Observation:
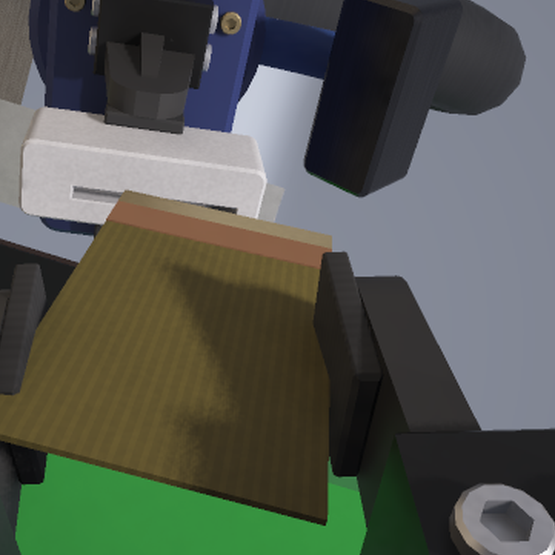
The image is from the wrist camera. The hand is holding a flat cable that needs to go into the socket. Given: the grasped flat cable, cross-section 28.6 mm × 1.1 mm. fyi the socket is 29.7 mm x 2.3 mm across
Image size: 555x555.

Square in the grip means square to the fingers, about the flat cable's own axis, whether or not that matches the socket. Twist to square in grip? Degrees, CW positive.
-11°
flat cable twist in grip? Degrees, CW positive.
+11°
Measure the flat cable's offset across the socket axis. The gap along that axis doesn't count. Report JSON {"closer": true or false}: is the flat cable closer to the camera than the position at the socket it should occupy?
{"closer": true}
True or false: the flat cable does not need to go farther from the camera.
False
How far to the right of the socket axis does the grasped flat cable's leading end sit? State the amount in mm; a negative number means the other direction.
11
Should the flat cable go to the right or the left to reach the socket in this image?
The left
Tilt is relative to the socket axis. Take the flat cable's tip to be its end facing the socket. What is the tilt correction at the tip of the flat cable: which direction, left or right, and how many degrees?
Left, 11°
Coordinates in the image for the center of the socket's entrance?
[154, 204]
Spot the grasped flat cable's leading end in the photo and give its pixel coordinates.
[226, 216]
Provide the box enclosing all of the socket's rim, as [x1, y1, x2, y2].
[71, 187, 236, 220]
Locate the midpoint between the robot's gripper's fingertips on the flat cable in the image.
[181, 309]
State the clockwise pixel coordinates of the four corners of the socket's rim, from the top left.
[72, 187], [236, 209], [233, 220], [71, 198]
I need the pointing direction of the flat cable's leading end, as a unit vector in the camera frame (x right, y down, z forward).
[0.21, -0.53, 0.82]
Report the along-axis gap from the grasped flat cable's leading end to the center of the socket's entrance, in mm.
31
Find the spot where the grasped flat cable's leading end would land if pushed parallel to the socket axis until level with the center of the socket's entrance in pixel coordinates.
[214, 129]
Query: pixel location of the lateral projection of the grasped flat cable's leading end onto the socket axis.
[151, 300]
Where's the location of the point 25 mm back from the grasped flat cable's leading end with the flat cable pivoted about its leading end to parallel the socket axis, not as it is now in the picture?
[242, 325]
